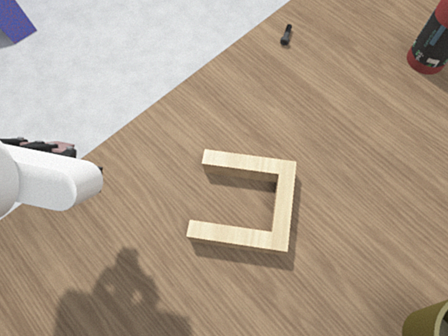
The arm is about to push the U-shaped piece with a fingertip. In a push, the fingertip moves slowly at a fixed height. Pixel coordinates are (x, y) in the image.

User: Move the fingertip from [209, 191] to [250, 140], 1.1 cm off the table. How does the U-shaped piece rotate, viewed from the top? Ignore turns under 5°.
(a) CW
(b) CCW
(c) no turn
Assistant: a
